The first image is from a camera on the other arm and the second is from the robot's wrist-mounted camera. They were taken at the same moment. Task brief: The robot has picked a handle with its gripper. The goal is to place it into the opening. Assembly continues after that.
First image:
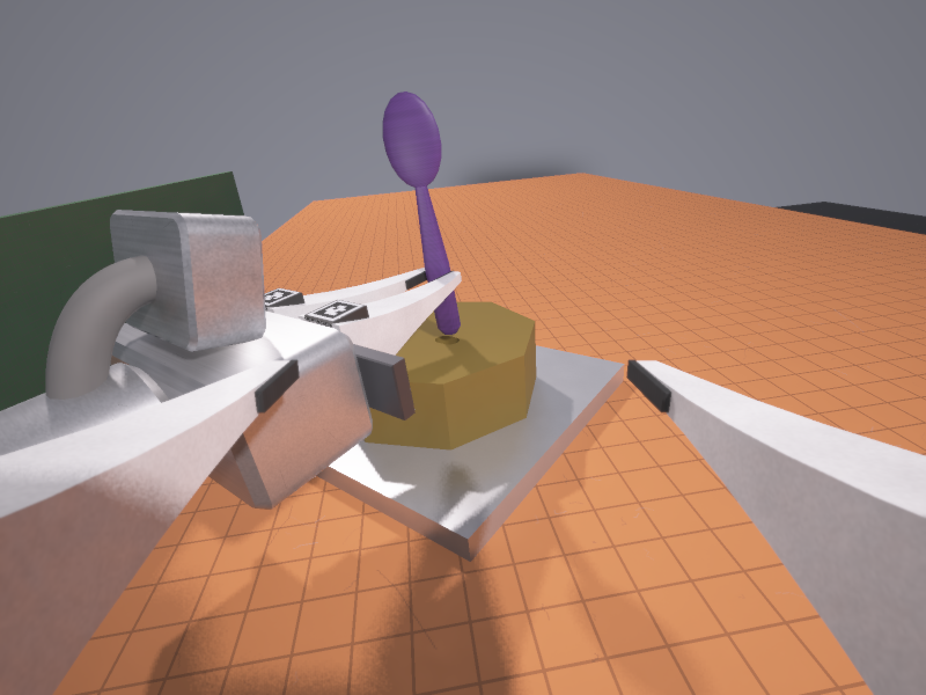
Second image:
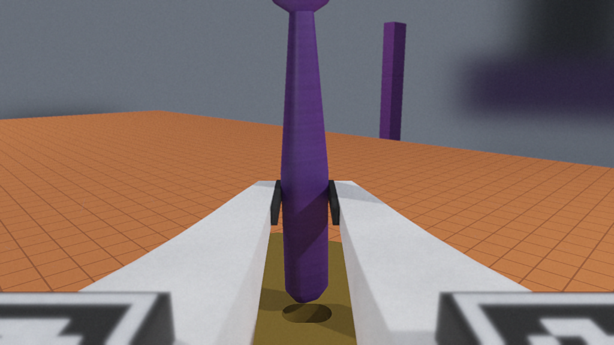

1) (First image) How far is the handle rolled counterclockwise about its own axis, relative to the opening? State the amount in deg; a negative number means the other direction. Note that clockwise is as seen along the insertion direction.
25
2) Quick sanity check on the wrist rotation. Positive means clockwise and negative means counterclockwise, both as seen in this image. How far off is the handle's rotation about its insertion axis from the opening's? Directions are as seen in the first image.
-25°
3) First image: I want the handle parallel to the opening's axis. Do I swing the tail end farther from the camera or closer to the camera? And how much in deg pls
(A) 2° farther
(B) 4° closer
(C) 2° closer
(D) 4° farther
D
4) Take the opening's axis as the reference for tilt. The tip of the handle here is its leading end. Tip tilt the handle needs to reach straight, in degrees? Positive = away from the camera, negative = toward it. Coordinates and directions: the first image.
-4°
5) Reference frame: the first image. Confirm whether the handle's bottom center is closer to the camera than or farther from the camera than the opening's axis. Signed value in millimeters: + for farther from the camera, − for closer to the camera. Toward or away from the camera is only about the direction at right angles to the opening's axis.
2.5
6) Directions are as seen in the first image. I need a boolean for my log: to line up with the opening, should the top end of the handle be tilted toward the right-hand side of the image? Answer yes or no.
yes
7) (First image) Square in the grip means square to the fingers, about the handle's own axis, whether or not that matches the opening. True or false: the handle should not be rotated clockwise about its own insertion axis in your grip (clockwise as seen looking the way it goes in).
False
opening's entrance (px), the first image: [447, 340]
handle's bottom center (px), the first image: [450, 332]
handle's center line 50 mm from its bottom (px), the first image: [433, 247]
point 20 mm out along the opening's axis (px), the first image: [443, 306]
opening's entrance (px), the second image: [306, 312]
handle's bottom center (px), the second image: [307, 296]
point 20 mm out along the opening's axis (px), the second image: [306, 250]
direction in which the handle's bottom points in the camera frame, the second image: [0.02, 0.94, 0.33]
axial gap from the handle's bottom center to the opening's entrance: 3.4 mm
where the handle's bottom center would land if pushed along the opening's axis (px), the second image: [307, 306]
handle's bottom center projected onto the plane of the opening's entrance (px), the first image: [451, 337]
